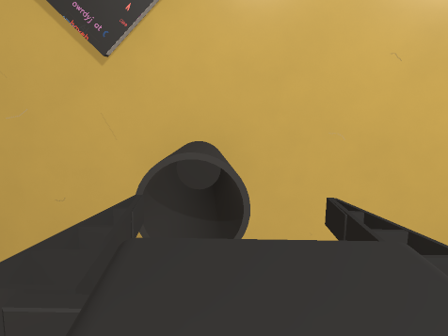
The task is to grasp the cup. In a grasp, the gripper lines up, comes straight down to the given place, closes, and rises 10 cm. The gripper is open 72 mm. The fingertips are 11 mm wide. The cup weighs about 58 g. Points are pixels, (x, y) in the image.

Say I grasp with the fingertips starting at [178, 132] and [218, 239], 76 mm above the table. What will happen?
It's held firmly, and lifts cleanly.
